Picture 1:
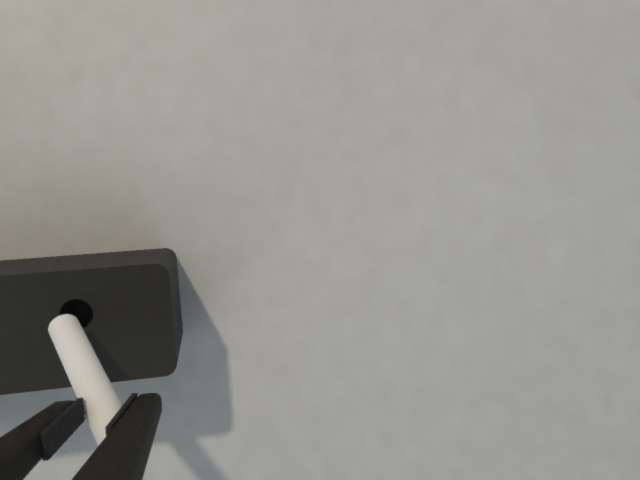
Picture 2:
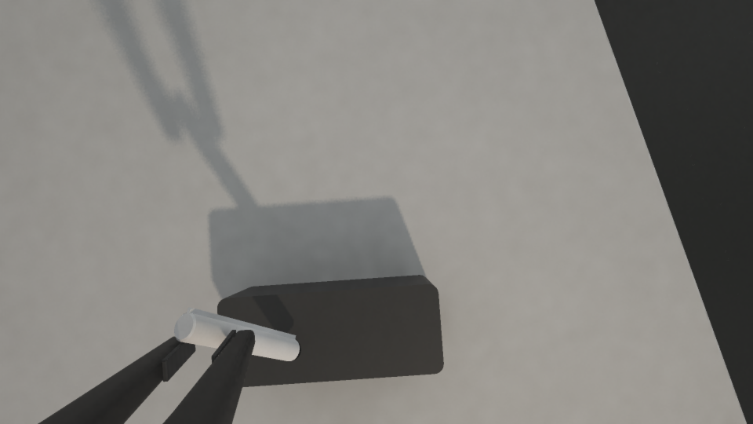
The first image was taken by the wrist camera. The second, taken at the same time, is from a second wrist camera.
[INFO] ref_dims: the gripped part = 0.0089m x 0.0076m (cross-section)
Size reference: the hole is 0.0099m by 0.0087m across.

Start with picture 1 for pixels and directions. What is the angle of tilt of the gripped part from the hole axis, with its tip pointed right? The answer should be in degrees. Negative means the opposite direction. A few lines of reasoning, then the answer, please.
Tip at (63, 325)
30 mm back along its center line: (97, 397)
If it were straight, that would be at (27, 362)
The difference has a component of 61.9 px right
At about 4.87 px/mm, that's 61.9 / 4.87 = 12.7 mm
Its rear end leans asin(12.7 / 30) = 25° that way, so its tip points left
Answer: -25

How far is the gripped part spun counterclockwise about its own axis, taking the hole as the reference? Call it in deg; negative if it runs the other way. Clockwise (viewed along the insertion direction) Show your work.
Across its tip, its midline runs from (49, 327) to (76, 323)
Matched to the hole, that would run from (49, 329) to (76, 322)
So it's rolled about 9° clockwise
Answer: -9

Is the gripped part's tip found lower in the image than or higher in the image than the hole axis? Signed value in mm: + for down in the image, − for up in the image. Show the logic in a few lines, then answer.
Tip at (63, 325), hole at (76, 314)
Gap along the axis ≈ 5.9 mm
Pushed straight in, it lands at (68, 319)
Its miss has a component of 4.8 px down in the image
Scale that way ≈ 3.59 px/mm
Offset = 4.8 / 3.59 = 1.3 mm
Answer: 1.3

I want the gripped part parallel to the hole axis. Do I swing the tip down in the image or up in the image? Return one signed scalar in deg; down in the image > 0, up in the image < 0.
21
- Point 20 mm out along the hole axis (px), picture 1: (56, 334)
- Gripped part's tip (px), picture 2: (291, 350)
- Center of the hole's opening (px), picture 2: (289, 349)
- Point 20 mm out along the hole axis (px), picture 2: (276, 366)
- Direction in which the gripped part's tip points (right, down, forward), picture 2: [0.43, 0.38, 0.82]
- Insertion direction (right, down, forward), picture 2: [0.00, 0.04, 1.00]
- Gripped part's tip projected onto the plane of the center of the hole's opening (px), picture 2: (294, 345)

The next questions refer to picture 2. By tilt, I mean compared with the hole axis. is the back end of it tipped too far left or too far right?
left

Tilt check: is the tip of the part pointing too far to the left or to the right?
right
